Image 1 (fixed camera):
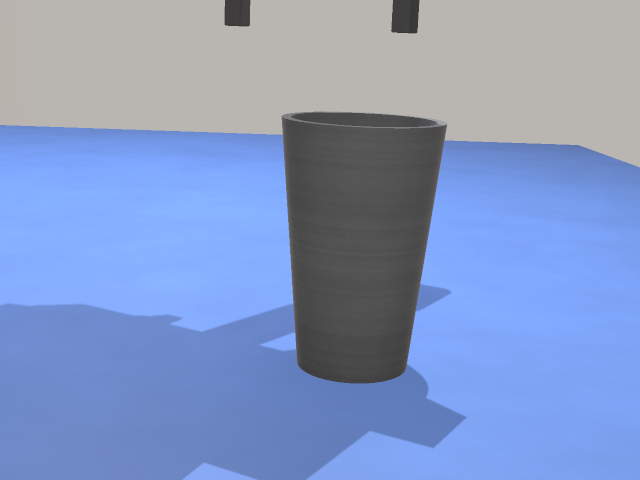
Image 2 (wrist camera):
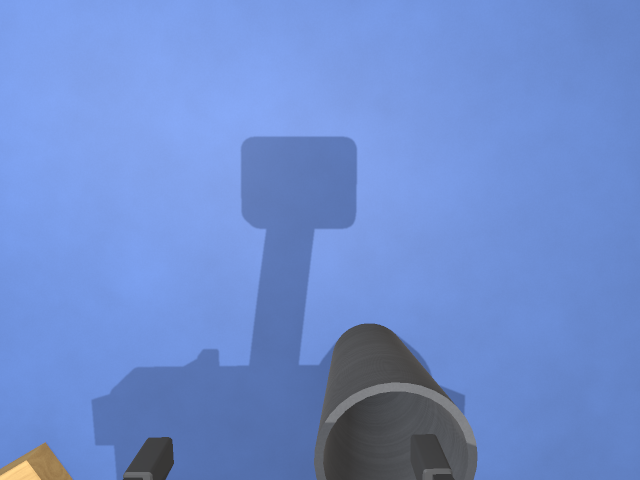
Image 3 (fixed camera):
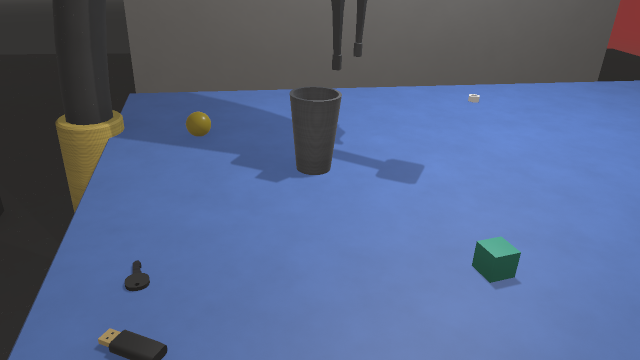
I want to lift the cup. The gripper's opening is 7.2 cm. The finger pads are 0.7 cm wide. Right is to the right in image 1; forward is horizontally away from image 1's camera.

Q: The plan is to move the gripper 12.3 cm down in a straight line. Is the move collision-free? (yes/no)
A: no
